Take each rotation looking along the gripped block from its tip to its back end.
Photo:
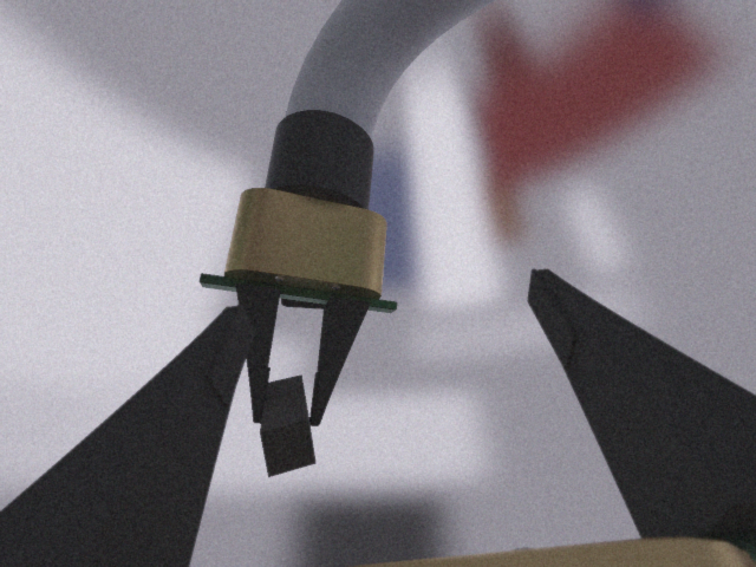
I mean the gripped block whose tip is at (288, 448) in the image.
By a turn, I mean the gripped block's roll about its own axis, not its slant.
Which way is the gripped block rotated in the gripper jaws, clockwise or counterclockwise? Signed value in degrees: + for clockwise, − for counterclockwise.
-18
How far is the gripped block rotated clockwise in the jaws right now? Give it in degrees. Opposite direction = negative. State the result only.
-18
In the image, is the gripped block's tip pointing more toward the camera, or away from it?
Toward
